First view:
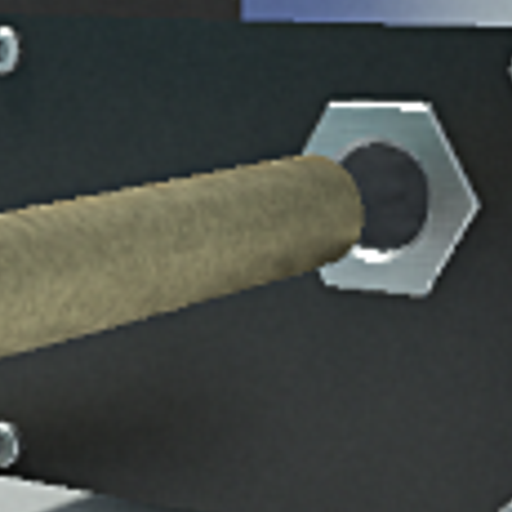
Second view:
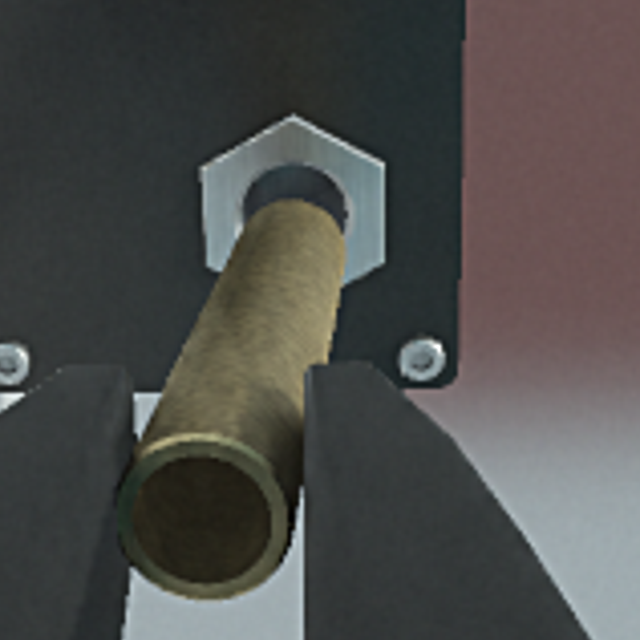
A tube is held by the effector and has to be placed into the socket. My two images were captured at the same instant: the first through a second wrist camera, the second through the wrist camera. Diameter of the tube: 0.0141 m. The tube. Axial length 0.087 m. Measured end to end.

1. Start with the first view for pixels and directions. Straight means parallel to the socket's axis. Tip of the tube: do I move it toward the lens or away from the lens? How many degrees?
Away from the lens, 10°
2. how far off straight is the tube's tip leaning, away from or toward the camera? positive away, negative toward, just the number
-10°
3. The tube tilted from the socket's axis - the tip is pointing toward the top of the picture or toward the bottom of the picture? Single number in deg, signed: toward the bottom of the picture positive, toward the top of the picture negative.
-2
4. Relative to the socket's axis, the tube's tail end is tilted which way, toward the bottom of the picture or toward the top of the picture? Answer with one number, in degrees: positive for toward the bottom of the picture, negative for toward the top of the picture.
2
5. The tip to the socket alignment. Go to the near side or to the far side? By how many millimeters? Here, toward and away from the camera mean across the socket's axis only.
1.1 mm to the near side
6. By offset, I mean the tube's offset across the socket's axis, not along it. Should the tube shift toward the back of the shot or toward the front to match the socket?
Toward the front
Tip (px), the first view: (315, 210)
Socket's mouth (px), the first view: (375, 198)
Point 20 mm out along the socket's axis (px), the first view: (307, 211)
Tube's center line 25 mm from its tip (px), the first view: (187, 240)
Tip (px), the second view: (291, 253)
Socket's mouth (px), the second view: (294, 217)
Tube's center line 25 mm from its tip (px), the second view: (274, 305)
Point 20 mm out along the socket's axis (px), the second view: (293, 274)
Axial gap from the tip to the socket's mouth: 15.6 mm
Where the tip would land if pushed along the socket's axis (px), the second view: (292, 210)
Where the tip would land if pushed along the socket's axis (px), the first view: (368, 200)
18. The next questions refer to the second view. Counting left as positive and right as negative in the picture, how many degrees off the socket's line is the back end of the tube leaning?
4°
